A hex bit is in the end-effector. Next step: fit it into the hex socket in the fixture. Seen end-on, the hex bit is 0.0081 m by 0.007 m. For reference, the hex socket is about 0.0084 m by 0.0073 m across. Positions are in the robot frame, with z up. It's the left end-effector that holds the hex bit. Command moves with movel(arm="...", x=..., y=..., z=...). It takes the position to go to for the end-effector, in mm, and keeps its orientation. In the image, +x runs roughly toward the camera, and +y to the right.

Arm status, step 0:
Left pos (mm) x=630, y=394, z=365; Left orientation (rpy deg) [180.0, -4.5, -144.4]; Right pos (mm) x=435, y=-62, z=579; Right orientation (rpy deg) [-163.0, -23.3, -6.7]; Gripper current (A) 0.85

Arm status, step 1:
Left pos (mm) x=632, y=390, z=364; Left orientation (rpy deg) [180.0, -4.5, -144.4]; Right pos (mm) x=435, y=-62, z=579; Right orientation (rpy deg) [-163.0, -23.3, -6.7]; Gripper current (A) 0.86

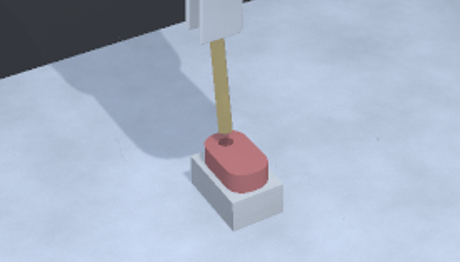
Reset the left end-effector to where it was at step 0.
movel(arm="left", x=630, y=394, z=365)
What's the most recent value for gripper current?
0.86 A
